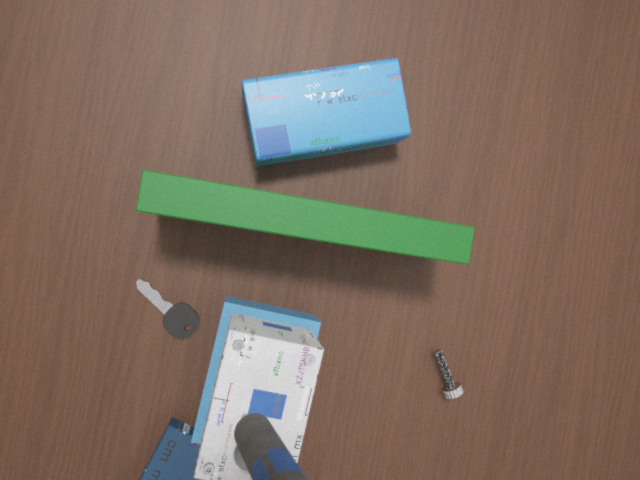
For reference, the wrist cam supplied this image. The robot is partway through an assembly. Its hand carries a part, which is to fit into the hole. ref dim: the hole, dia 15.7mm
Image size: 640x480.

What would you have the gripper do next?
Swing the part's rear end 10.6 degrees left, pivoting on its leading end. Move the part 3.0 mm right and 21.1 mm away from the camera. Then push it straight in.
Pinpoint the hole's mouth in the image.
(251, 455)
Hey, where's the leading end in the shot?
(243, 415)
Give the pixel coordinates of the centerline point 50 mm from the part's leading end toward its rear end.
(271, 466)
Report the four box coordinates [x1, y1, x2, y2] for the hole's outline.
[233, 437, 269, 472]
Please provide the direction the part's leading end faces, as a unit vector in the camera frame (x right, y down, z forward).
[-0.33, -0.02, 0.95]
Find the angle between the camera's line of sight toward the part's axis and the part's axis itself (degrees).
22.5 degrees
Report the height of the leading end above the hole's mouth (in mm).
8.4 mm
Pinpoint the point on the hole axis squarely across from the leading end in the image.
(252, 463)
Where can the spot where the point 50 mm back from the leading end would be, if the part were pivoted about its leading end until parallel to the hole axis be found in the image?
(243, 469)
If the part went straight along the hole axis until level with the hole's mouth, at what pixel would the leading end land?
(243, 408)
